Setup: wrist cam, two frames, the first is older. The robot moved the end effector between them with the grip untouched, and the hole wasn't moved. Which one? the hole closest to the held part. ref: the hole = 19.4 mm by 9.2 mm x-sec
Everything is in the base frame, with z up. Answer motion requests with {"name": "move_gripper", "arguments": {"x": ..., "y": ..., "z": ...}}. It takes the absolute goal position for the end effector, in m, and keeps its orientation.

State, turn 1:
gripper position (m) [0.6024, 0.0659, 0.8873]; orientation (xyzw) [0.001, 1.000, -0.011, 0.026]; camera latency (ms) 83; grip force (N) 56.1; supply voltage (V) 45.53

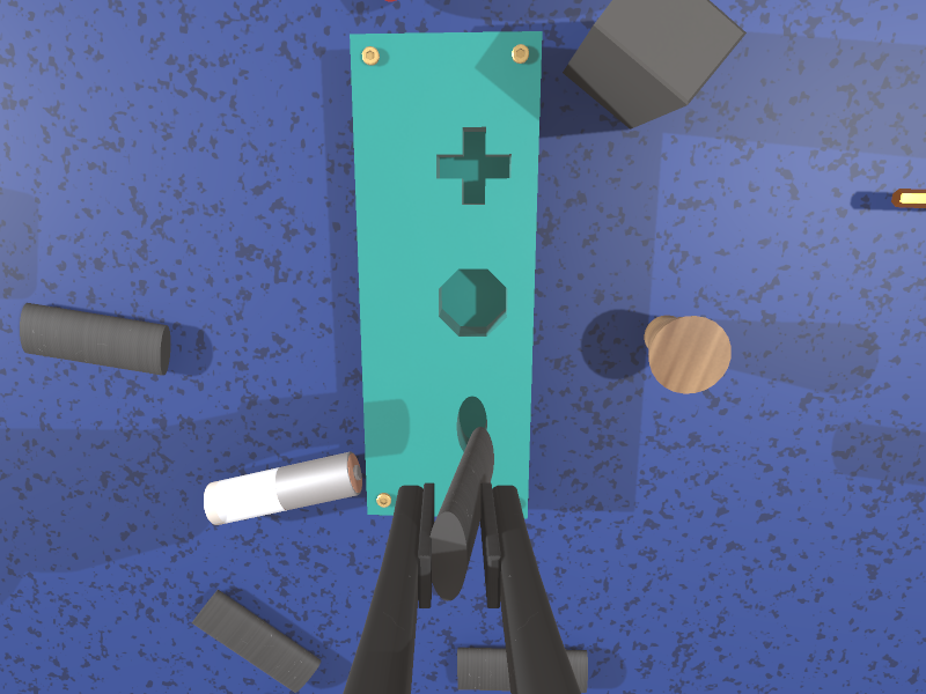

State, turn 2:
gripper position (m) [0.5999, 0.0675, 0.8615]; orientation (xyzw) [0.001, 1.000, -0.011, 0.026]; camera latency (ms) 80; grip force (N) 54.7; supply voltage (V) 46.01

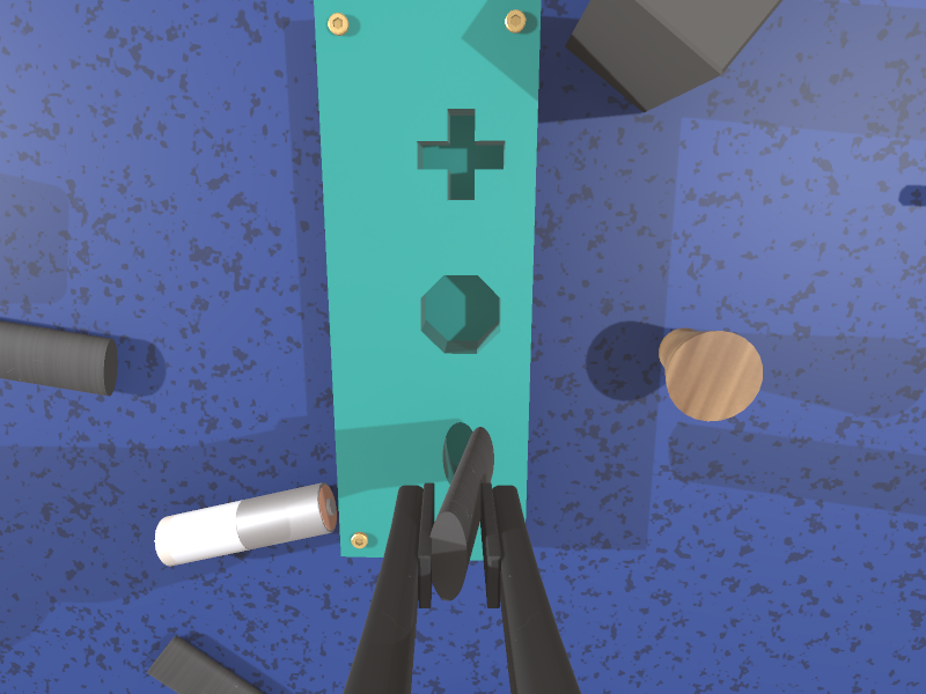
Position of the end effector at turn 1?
[0.6024, 0.0659, 0.8873]

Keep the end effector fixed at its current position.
{"name": "move_gripper", "arguments": {"x": 0.5999, "y": 0.0675, "z": 0.8615}}
